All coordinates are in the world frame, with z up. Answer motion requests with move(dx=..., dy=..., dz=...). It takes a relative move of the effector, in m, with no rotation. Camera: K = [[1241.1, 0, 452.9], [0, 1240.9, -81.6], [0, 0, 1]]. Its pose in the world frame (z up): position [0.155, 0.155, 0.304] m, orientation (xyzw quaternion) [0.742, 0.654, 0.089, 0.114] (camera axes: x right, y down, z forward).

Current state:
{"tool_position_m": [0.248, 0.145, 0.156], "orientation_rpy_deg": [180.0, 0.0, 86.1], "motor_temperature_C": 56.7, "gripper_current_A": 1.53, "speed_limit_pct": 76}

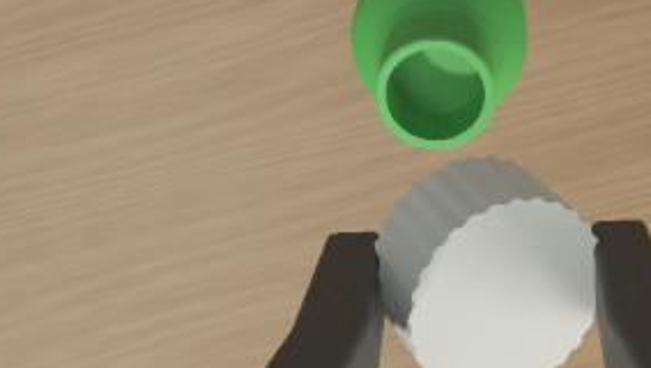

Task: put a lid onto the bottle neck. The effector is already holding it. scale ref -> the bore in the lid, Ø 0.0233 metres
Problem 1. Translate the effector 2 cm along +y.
move(dx=0.000, dy=0.020, dz=0.000)
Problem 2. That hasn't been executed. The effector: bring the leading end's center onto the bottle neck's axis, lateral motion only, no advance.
move(dx=-0.001, dy=-0.006, dz=0.000)
